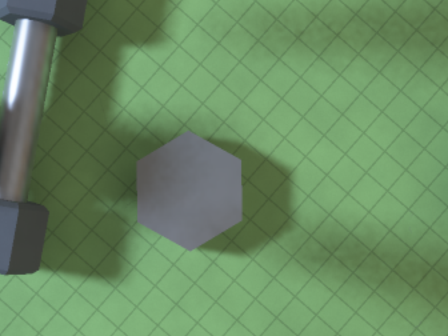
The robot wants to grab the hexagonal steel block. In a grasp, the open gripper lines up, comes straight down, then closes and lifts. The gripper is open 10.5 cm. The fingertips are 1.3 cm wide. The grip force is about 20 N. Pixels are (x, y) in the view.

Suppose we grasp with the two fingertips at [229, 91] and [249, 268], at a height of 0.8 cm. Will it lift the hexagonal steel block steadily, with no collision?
No
